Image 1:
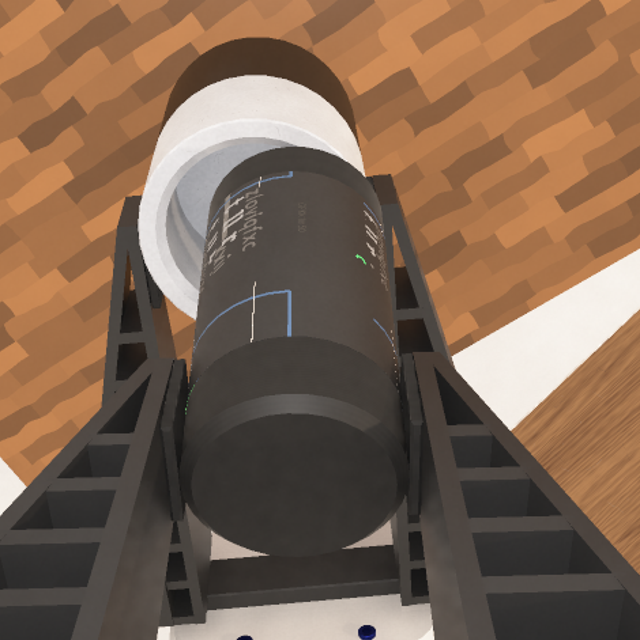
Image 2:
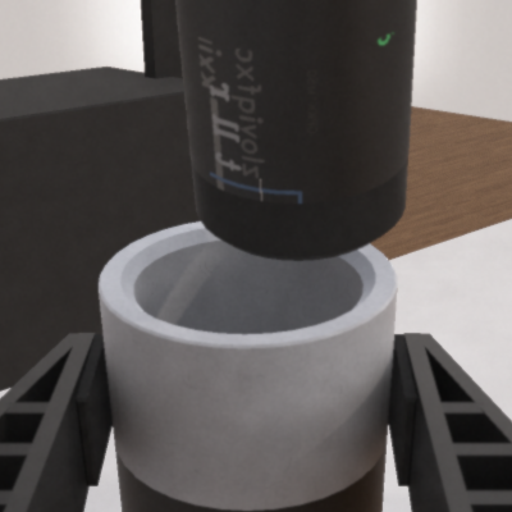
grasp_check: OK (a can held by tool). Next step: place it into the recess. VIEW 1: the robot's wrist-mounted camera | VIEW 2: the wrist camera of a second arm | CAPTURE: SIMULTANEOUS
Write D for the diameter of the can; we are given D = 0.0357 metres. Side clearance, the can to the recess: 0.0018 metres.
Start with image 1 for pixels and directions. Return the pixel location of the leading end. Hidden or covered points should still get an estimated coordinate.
x=295, y=220

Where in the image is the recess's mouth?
x=256, y=234

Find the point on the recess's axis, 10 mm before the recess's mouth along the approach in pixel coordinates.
x=255, y=254

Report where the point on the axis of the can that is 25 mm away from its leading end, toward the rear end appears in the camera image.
x=295, y=291

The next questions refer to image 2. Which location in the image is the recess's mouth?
x=248, y=273

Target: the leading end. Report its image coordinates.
x=300, y=209

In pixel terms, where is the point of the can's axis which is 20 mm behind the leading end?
x=298, y=99

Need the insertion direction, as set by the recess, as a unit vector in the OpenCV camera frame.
[0.00, 0.85, 0.53]

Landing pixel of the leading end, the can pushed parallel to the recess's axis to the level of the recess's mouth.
x=300, y=258

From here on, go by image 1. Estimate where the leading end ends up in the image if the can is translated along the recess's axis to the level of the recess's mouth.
x=295, y=203

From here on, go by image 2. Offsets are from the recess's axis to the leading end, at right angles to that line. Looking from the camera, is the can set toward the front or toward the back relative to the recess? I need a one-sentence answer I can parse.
It is set toward the back.

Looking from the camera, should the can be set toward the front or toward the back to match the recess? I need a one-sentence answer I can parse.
It should be set toward the front.

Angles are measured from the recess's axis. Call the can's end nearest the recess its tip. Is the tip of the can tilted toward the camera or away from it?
away

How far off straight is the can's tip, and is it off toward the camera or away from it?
9°, away from the camera

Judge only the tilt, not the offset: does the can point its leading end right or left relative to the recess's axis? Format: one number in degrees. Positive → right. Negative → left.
+2

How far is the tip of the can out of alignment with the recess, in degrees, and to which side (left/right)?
2 degrees, right

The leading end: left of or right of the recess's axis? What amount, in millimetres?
9 mm right

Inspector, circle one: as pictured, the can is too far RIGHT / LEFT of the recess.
Right

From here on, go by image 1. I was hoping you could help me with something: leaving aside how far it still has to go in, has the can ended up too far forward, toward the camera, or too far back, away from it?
forward
